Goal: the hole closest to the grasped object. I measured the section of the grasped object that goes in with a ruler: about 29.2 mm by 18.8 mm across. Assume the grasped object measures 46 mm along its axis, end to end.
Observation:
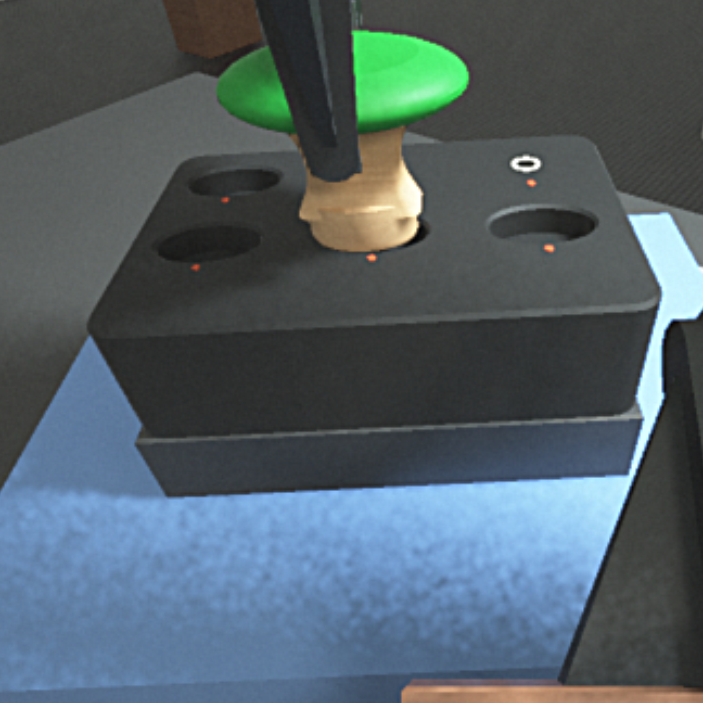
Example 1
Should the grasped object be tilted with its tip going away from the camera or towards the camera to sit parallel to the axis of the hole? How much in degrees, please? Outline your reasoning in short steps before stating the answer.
If it were straight, the grasped object would be seen about 60° from end-on
It's seen about 57° from end-on
Its top leans 60 - 57 = 3° towards the camera, so its tip points away from the camera
Answer: towards, 3 degrees

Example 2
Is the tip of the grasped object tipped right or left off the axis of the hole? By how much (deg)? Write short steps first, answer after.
Tip at (365, 232)
10 mm back along its center line: (360, 200)
If it were straight, that would be at (360, 199)
The difference has a component of 0.2 px left
At about 3.77 px/mm, that's 0.2 / 3.77 = 0.1 mm
Its top leans asin(0.1 / 10) = 1° that way, so its tip points right
Answer: right, 1 degree

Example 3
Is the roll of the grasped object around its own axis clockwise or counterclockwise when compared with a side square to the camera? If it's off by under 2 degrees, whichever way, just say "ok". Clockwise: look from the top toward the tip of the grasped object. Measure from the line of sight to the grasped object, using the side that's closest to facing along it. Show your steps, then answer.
Across its tip, its midline runs from (316, 233) to (414, 231)
Square to the camera, that would run from (316, 239) to (414, 225)
So it's rolled about 11° clockwise
Answer: clockwise

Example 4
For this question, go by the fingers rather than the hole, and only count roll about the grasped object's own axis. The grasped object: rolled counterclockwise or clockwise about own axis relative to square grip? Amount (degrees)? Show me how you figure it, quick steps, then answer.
Across its tip, its midline runs from (316, 233) to (414, 231)
Square in the fingers, that would run from (316, 236) to (414, 228)
So it's rolled about 5° clockwise
Answer: clockwise, 5 degrees

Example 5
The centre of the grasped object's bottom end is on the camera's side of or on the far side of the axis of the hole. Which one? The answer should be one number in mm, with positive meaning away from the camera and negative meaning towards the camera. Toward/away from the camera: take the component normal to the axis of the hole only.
-0.7

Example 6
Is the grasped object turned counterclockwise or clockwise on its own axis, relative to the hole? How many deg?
clockwise, 3 degrees

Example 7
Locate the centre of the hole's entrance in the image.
(374, 231)

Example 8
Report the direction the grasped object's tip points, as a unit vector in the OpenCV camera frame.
[0.04, 0.66, 0.75]

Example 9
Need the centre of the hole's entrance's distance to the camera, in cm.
18.1 cm

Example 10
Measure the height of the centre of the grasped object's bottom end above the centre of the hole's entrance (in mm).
0.6 mm

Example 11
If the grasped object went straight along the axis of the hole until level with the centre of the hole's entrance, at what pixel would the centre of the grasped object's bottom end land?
(365, 234)
